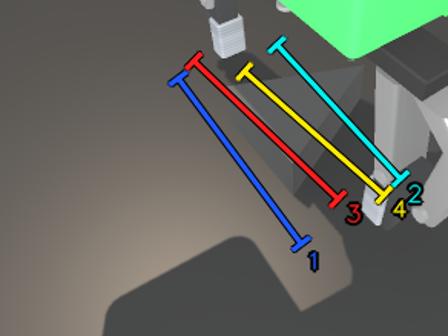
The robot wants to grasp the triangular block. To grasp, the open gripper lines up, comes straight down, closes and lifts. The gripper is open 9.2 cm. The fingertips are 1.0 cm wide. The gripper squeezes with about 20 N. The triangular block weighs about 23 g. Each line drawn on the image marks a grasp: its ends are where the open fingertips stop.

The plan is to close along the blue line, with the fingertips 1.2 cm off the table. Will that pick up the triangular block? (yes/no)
no
